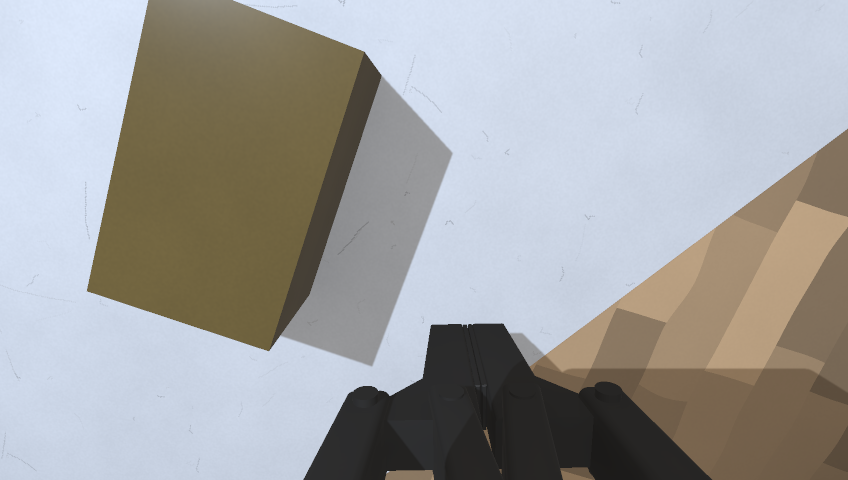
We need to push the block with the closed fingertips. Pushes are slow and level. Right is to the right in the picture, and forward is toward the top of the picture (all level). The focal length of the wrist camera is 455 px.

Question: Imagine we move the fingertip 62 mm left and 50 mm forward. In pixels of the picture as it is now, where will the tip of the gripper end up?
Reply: (203, 141)

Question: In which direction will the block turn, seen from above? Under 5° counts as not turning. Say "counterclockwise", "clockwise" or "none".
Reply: clockwise

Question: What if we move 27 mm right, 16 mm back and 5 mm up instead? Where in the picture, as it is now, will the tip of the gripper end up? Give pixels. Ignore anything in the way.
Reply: (573, 406)
